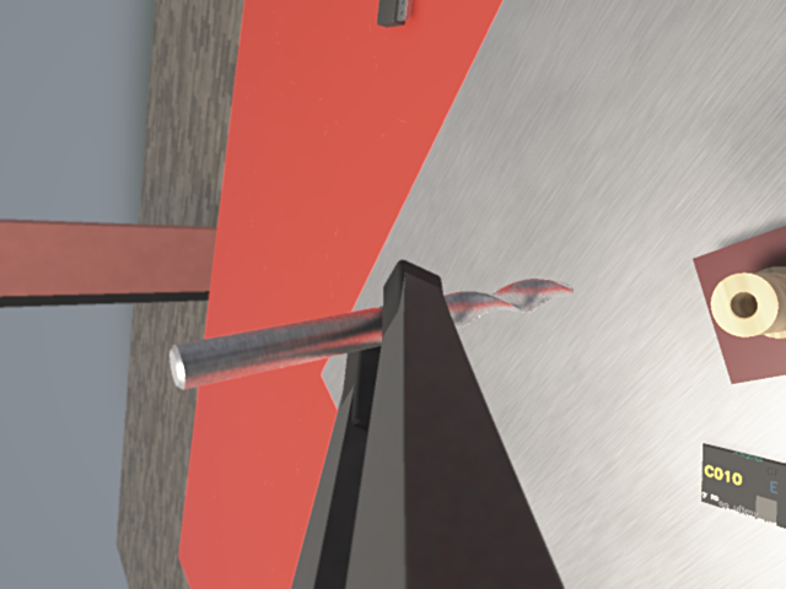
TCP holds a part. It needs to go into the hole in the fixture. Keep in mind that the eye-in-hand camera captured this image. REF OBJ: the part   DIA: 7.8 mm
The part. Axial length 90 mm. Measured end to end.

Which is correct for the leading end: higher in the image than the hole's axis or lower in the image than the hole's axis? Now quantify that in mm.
higher, 7.0 mm
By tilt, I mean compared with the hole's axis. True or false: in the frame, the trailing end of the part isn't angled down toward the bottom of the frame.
False
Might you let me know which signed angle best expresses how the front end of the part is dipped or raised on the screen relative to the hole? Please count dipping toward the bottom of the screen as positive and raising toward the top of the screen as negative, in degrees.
-7°
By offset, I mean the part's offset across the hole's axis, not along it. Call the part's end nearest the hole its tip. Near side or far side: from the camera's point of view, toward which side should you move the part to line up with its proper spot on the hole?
Near side
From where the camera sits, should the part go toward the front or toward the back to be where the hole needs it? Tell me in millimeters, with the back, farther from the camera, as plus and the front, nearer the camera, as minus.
-4.5 mm
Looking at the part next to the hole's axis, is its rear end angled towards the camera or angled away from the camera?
away
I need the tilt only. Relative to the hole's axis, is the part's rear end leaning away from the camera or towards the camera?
away
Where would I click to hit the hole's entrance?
(743, 305)
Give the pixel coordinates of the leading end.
(561, 289)
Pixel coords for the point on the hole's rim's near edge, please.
(757, 304)
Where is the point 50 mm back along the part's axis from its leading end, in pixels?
(380, 325)
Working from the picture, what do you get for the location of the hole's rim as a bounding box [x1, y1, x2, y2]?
[729, 291, 757, 318]
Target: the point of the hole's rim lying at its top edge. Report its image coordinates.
(742, 291)
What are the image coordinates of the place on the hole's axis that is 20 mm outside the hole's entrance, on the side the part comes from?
(709, 307)
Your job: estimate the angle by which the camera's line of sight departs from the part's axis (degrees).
45°
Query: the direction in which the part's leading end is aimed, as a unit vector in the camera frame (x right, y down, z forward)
[0.86, -0.15, 0.49]
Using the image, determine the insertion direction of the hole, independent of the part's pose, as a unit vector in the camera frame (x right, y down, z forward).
[0.82, -0.03, 0.58]
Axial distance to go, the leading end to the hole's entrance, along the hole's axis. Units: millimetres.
79.0 mm
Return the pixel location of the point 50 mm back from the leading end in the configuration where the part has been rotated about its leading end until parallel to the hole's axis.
(391, 294)
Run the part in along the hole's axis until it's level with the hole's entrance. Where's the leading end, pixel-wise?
(726, 283)
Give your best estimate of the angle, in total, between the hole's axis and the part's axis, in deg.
9°
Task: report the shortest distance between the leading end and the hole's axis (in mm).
8.3 mm
